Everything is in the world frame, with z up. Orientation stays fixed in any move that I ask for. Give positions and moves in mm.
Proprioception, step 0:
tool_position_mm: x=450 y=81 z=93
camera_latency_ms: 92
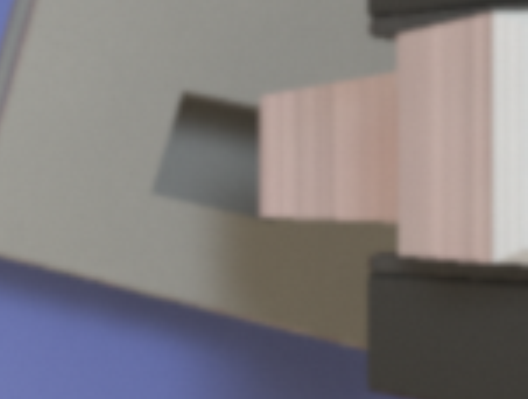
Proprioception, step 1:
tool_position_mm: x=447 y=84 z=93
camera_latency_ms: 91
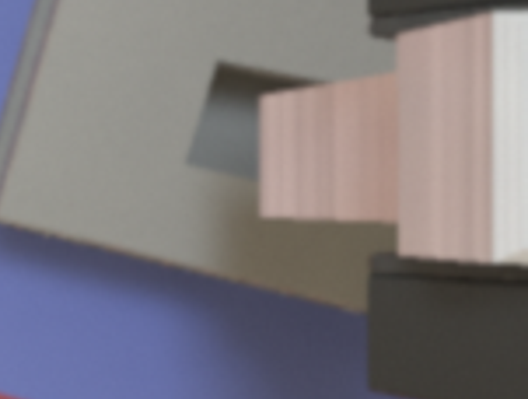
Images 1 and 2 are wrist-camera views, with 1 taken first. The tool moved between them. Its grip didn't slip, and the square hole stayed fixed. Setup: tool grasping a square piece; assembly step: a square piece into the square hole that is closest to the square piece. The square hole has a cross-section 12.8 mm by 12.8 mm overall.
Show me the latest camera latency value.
91 ms
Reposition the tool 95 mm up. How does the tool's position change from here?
x=0 y=0 z=95
